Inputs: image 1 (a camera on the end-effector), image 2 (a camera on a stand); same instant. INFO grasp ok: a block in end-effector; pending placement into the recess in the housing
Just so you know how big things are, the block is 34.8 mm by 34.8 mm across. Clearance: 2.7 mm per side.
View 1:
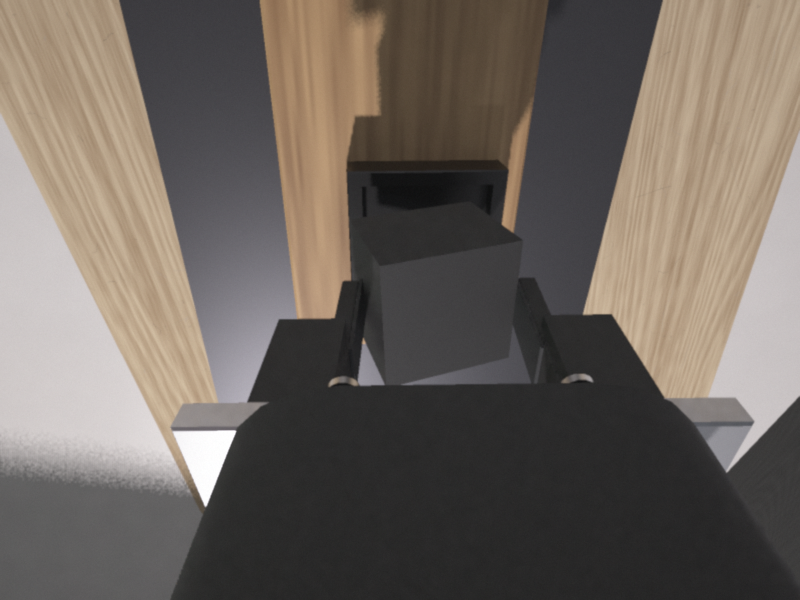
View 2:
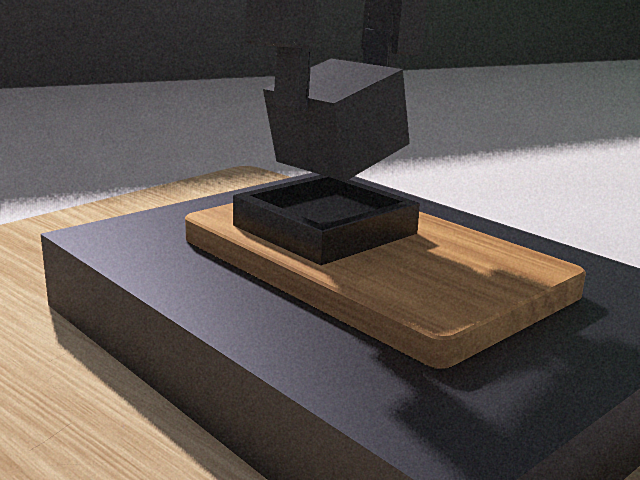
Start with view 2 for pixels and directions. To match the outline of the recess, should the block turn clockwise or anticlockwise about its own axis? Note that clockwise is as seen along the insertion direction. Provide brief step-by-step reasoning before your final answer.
Across its leading end, its midline runs from [309, 171] to [373, 135]
Matched to the recess, that would run from [307, 171] to [375, 136]
So it's rolled about 2° anticlockwise
Final answer: Clockwise
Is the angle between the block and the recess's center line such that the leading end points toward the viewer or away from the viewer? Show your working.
Leading end at [342, 152]
20 mm back along its center line: [335, 101]
If it were straight, that would be at [344, 98]
The difference has a component of 1.6 px toward the viewer
At about 0.53 px/mm, that's 1.6 / 0.53 = 3.0 mm
Its tail end leans asin(3.0 / 20) = 9° that way, so its leading end points away from the viewer
Final answer: Away
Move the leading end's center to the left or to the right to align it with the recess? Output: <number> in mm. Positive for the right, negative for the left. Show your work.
Leading end at [342, 152], recess at [326, 198]
Gap along the axis ≈ 16.6 mm
Pushed straight in, it lands at [340, 196]
Its miss has a component of 14.8 px to the right
Scale that way ≈ 2.69 px/mm
Offset = 14.8 / 2.69 = 5.5 mm
Final answer: -5.5
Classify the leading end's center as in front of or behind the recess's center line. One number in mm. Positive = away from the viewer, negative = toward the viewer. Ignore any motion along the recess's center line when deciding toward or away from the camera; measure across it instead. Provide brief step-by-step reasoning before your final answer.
View 2: leading end at [342, 152], recess at [326, 198]
View 1: leading end at [412, 266], recess at [425, 246]
Let g be the gap along the axis, d the offset away from view 2's camera, and s the offset to the right in view 2
s ≈ 5.5 mm
In view 2 it looks 16.8 mm out along the axis: 0.95 g + 0.31 d = 16.8
In view 1 it looks -5.6 mm across the axis (right is positive): -0.9 d - 0.44 s = -5.6
Solving: g = 16.5 mm, d = 3.5 mm
Final answer: 3.5
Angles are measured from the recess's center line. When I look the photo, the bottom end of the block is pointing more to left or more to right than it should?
right
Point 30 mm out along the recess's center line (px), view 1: [441, 292]
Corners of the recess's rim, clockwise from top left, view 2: [249, 195], [328, 176], [403, 201], [322, 224]
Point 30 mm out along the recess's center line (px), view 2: [328, 118]
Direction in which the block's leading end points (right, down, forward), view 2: [0.14, 0.86, 0.49]
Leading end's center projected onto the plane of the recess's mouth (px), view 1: [406, 243]
